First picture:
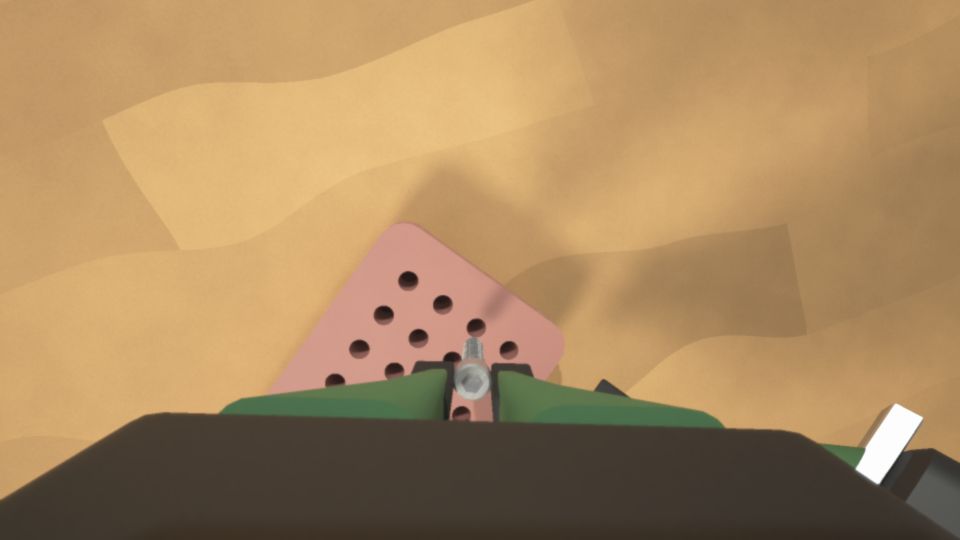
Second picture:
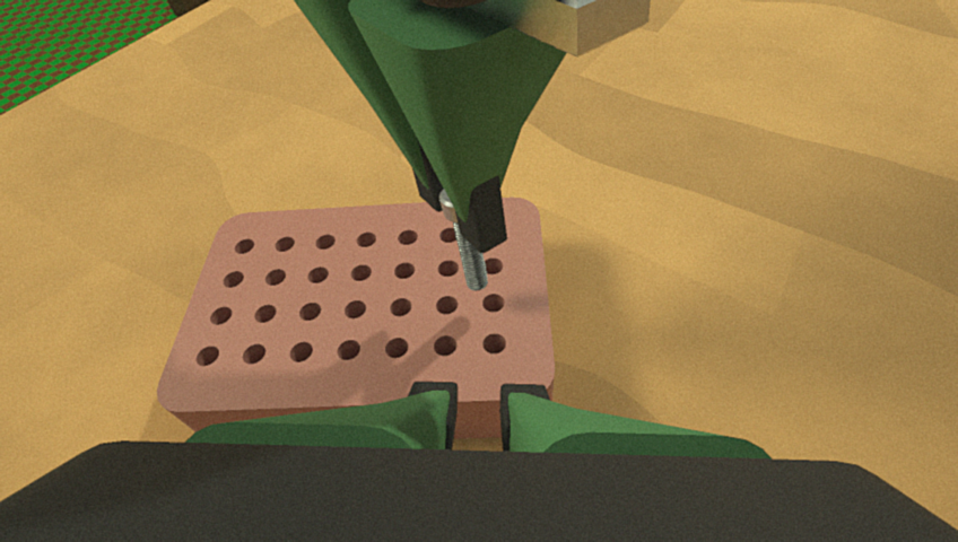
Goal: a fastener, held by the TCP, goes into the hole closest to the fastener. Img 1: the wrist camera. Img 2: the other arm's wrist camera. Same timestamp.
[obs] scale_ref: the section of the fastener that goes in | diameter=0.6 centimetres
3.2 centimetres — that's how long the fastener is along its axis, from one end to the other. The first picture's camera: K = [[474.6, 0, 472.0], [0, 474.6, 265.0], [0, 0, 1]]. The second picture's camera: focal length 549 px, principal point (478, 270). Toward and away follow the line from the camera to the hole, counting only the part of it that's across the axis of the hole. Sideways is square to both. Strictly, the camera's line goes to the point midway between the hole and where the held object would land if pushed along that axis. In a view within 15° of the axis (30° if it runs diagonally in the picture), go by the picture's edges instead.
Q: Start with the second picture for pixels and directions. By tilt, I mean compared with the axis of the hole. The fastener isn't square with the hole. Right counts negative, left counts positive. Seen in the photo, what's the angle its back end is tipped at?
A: 3°

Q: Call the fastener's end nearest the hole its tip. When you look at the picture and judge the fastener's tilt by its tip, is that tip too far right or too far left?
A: The tip is too far right.

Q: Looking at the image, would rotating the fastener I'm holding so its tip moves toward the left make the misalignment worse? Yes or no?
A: No

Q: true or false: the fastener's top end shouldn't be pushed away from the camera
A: true

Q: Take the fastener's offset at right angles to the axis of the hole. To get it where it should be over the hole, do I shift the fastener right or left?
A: right

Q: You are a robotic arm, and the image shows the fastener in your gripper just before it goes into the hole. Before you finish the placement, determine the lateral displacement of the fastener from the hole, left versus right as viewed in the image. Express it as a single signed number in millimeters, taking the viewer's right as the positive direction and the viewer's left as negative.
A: -3.8 mm

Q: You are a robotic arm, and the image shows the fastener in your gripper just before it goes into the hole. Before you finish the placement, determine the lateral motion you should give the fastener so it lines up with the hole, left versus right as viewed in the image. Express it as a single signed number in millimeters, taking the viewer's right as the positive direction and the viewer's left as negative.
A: +3.8 mm
